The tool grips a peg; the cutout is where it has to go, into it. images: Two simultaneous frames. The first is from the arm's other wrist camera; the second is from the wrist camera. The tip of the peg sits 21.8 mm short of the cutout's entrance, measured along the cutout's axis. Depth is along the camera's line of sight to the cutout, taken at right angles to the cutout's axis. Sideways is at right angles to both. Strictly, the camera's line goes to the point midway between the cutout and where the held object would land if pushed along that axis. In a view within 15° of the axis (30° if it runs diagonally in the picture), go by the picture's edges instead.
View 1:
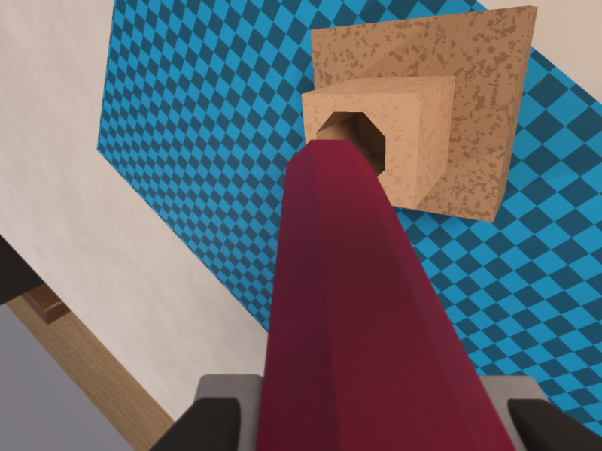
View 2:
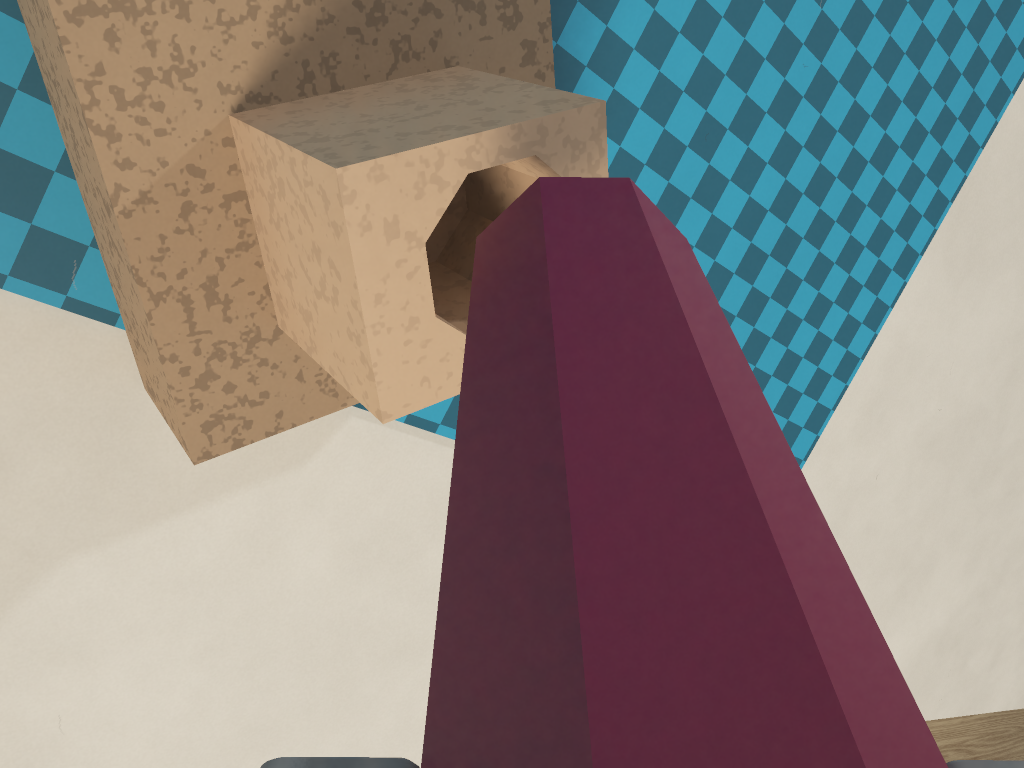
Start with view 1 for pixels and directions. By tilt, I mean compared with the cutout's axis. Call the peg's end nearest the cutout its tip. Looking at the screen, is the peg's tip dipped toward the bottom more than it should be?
No

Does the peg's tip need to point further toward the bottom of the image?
Yes

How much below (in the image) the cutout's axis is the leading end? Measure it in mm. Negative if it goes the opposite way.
4.5

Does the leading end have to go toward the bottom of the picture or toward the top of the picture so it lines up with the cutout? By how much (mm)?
4.5 mm up

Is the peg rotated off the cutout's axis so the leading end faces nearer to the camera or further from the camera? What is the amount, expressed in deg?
28 degrees further

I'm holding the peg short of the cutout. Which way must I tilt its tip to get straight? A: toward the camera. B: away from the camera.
A
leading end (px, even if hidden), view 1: (327,179)
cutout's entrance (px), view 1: (349,150)
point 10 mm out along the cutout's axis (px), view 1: (337,158)
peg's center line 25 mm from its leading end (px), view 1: (333,211)
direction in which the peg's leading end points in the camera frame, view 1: [0.00, -0.48, 0.88]
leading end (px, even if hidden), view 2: (579,276)
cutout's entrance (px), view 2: (511,254)
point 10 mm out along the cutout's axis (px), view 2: (547,272)
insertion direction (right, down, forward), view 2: [-0.55, -0.38, 0.75]
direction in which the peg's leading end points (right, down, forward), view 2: [0.00, -0.48, 0.88]
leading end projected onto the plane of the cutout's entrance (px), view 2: (495,236)
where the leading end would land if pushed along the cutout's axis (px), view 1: (355,160)
